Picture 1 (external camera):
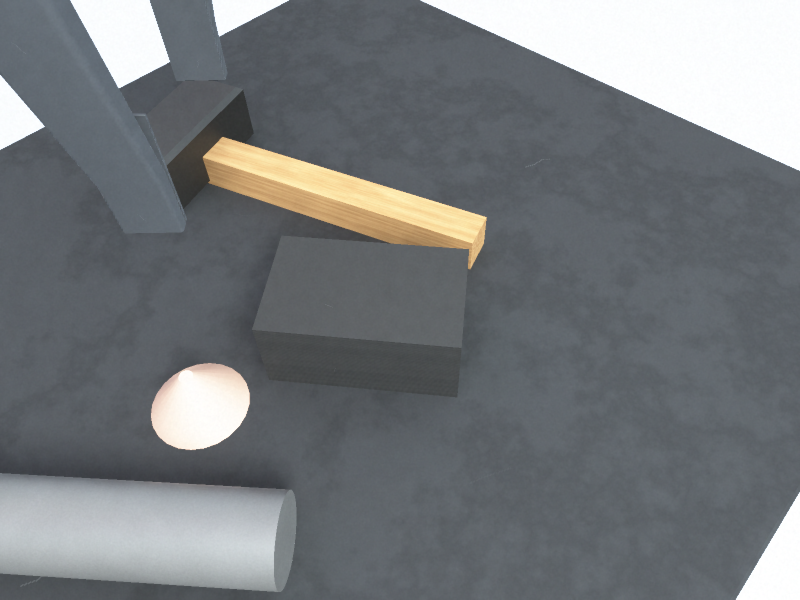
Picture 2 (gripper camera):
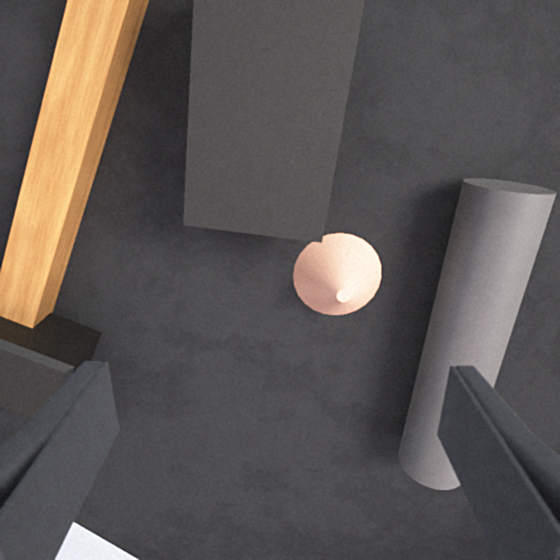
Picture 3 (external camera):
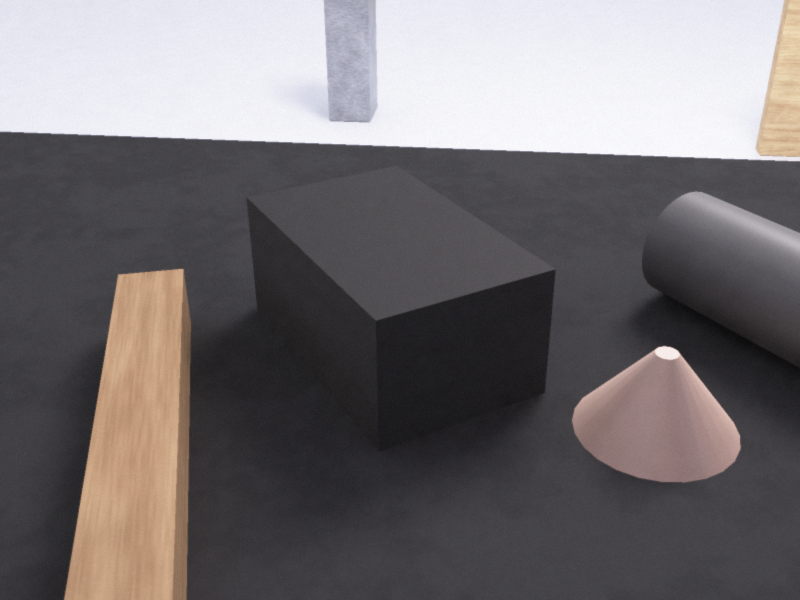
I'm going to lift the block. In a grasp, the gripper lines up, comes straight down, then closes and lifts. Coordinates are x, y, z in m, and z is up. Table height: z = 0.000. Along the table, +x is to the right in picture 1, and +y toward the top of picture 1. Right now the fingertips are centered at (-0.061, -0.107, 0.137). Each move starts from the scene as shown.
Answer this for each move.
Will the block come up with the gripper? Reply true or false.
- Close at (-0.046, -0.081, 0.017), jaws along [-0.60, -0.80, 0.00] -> false
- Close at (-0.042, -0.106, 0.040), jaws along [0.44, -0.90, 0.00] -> false
